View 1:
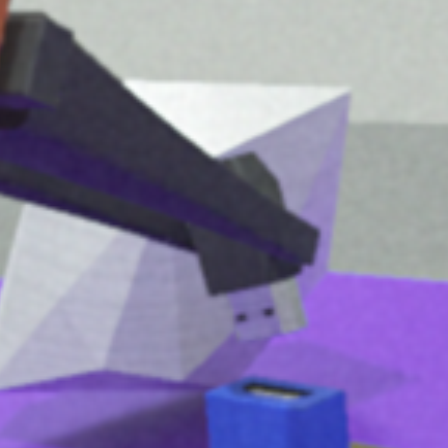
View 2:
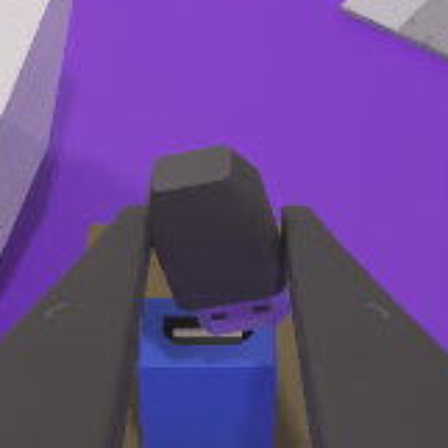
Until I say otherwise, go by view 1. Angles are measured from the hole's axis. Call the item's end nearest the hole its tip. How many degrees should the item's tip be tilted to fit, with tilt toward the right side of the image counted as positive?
-11°
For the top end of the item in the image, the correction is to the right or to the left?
right
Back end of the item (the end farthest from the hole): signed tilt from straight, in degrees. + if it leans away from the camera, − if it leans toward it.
10°
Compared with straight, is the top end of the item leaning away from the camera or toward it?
Away
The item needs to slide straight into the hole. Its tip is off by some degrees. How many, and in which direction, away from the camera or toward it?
10 degrees, toward the camera.
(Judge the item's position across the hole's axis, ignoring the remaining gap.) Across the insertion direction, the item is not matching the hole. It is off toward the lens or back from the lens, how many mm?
Toward the lens, 9.2 mm.
